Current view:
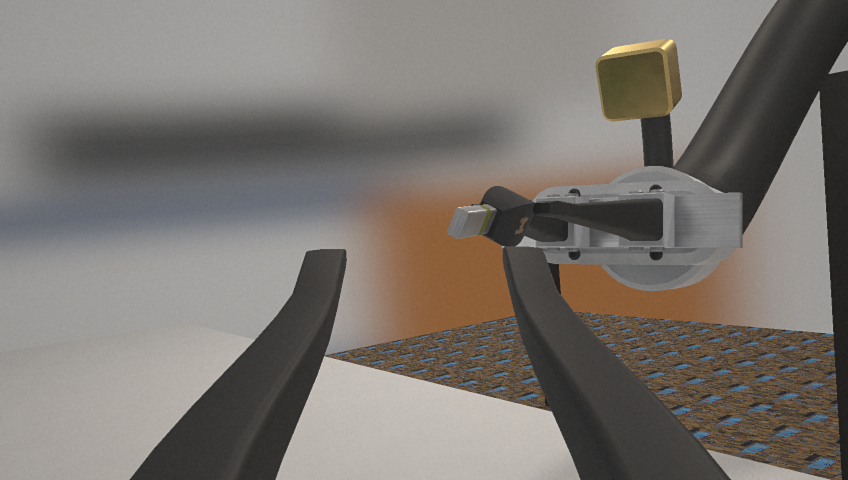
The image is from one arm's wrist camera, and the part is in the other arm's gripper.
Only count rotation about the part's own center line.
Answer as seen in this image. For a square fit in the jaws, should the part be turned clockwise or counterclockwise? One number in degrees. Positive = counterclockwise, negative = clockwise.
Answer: 27
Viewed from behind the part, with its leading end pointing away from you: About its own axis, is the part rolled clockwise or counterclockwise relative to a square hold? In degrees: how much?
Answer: 27 degrees counterclockwise
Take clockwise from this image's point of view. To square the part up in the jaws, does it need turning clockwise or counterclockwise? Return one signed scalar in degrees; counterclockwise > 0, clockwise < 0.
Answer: 27
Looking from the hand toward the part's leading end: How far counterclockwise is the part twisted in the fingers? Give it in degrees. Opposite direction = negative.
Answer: 27
